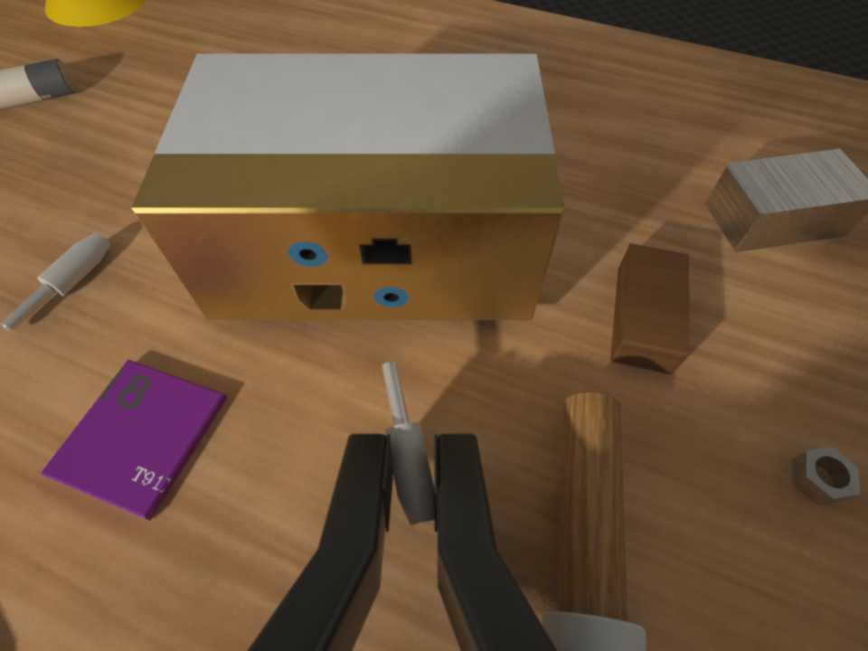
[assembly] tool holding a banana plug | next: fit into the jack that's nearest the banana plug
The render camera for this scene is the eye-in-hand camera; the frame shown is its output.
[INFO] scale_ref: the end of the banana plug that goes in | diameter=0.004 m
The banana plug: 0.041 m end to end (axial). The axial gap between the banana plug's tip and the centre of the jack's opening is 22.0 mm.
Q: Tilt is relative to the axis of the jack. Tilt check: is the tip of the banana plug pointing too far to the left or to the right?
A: left

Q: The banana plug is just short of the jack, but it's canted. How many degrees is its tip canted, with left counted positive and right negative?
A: +14°

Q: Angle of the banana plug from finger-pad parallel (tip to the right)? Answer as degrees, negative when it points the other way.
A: -13

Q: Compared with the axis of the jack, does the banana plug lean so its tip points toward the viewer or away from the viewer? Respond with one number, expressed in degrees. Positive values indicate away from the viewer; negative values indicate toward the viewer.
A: -7

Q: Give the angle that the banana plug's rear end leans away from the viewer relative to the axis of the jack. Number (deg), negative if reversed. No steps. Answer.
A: 7
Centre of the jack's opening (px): (391, 297)
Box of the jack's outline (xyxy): [383, 292, 399, 301]
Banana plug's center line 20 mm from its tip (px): (404, 435)
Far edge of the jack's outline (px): (391, 301)
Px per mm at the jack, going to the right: 3.4
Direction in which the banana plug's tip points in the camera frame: [-0.23, -0.89, 0.39]
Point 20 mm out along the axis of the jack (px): (388, 357)
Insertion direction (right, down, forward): [0.00, -0.84, 0.54]
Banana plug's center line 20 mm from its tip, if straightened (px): (385, 434)
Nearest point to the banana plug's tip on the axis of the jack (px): (387, 364)
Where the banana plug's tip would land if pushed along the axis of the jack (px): (392, 295)
